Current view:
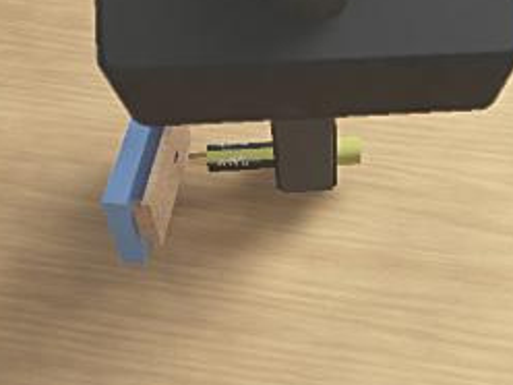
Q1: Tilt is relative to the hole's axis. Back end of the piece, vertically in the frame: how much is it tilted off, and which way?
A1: 7°, up
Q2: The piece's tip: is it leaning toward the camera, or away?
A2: toward
